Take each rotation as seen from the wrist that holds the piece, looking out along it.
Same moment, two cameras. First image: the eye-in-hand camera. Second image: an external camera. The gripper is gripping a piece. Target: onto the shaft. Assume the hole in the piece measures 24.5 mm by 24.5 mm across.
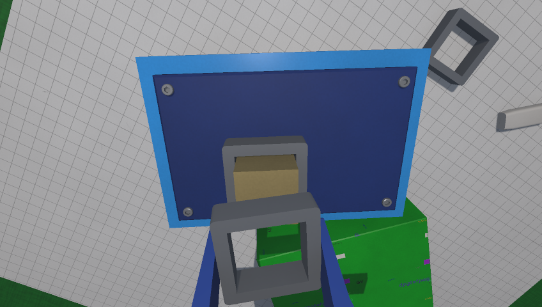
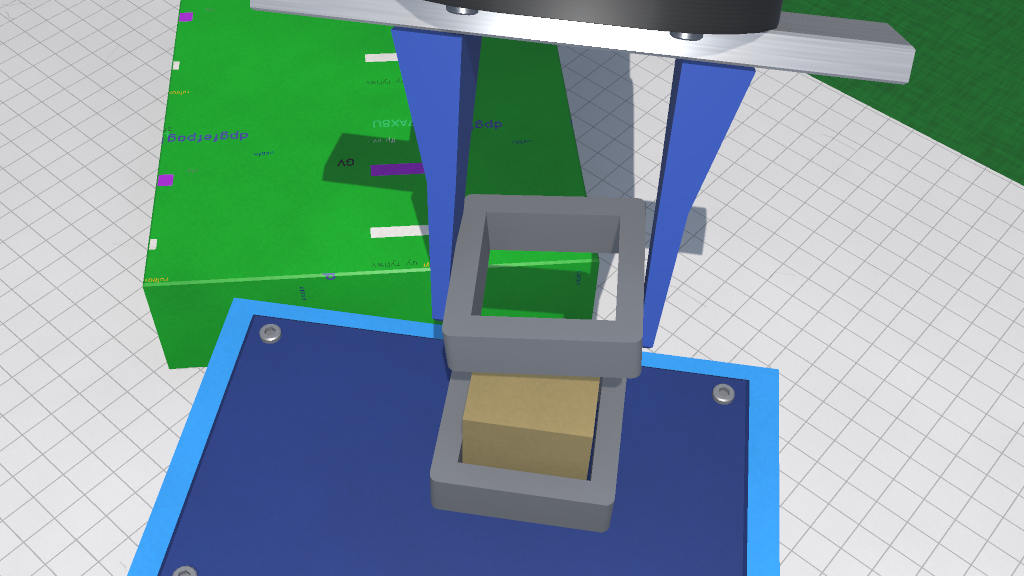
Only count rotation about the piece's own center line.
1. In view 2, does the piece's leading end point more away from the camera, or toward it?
away
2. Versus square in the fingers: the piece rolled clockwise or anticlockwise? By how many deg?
3° anticlockwise
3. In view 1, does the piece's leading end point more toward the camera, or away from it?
away
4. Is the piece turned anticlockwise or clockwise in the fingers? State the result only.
anticlockwise
